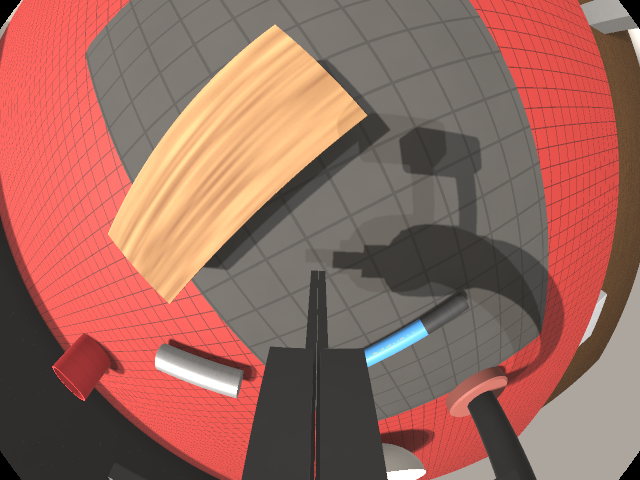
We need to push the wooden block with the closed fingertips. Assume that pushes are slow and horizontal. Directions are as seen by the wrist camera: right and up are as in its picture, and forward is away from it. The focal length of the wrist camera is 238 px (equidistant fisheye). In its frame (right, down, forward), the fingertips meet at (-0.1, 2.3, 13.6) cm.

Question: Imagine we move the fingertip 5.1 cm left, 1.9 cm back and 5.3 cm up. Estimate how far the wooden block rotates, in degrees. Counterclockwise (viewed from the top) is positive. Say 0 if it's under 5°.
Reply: 0
